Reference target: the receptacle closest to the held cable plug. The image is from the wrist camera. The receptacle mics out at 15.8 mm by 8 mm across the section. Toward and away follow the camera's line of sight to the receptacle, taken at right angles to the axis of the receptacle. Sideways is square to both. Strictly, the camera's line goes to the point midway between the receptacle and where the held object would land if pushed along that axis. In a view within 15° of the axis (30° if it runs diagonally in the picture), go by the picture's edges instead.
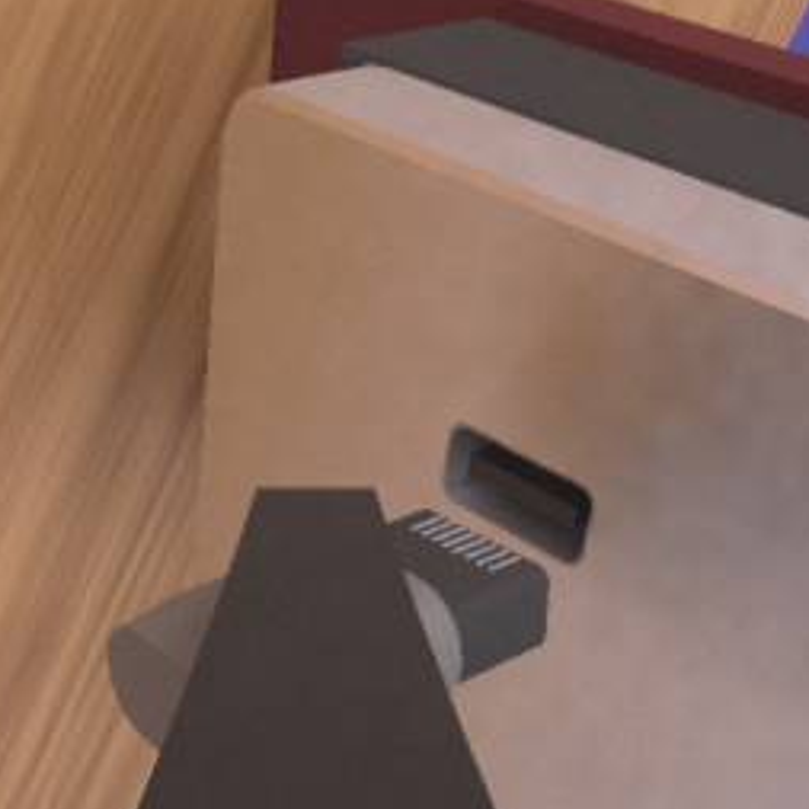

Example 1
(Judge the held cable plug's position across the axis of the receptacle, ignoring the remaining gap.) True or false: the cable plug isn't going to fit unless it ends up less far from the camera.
False

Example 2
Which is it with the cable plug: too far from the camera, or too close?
Too close to the camera, 3.6 mm.

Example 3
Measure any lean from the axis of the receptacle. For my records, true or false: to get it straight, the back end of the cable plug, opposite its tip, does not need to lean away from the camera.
True

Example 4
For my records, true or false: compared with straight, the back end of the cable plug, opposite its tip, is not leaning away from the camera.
False

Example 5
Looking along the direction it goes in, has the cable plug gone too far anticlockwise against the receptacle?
Yes

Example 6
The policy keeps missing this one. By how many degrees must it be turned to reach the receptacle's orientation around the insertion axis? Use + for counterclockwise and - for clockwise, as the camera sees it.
-9.2°

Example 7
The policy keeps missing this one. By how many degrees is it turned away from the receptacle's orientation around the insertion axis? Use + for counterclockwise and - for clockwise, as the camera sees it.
9.2°

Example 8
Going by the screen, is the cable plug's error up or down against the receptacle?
The error is down on the screen.

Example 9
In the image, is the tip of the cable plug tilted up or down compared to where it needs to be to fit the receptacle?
down

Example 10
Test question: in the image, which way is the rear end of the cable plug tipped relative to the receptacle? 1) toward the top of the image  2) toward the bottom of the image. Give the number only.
1

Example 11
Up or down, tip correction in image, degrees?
Up 5.8°
